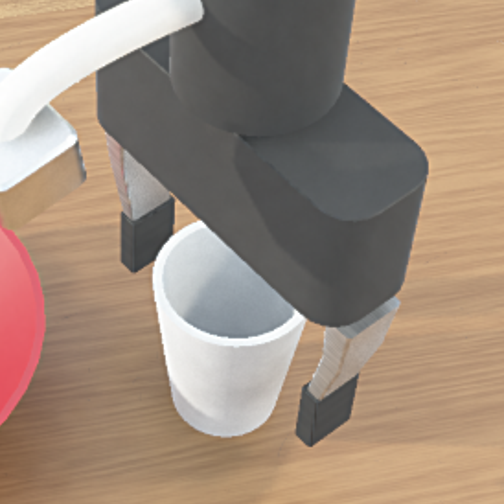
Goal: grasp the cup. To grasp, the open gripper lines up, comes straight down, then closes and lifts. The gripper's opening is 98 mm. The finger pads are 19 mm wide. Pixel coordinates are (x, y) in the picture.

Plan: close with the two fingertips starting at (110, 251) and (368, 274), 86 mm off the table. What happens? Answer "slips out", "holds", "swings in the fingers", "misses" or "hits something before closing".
misses
